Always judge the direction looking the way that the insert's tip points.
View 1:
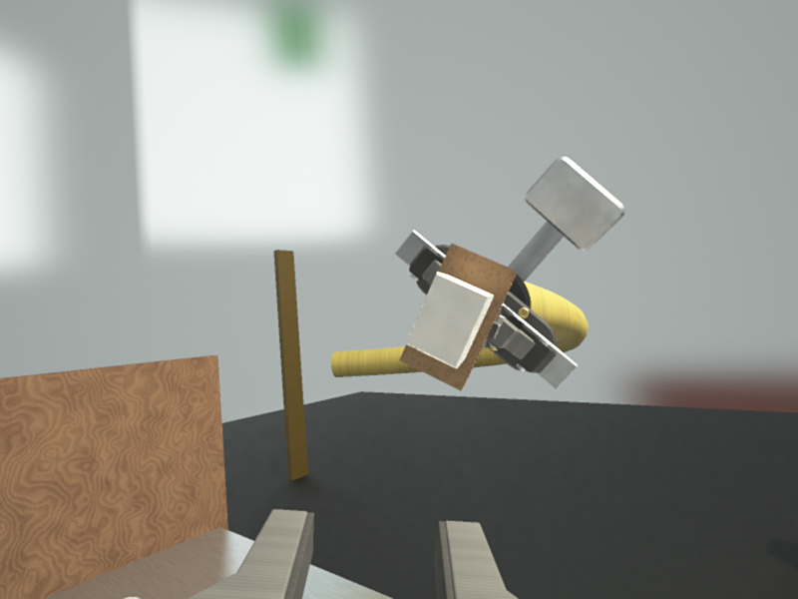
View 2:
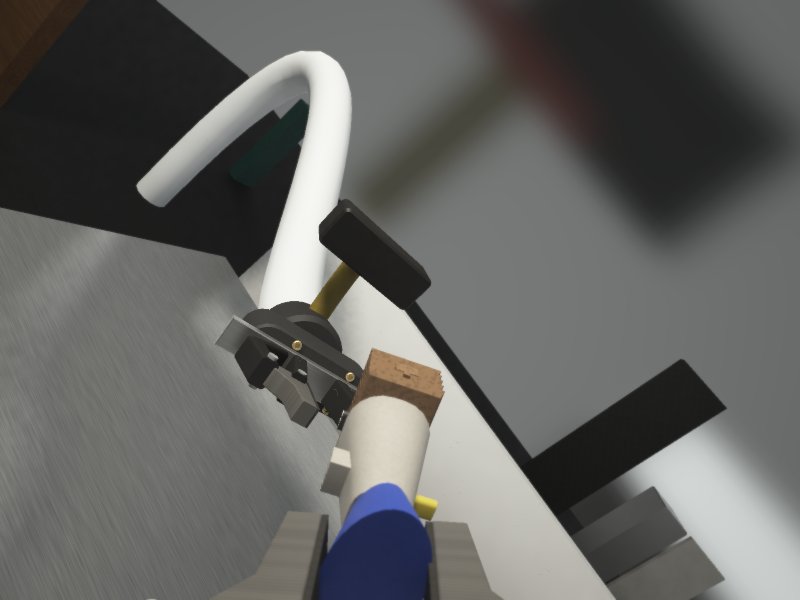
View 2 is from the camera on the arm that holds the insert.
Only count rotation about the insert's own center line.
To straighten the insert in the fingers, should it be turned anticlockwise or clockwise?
anticlockwise
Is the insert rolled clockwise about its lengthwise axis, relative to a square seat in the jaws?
yes
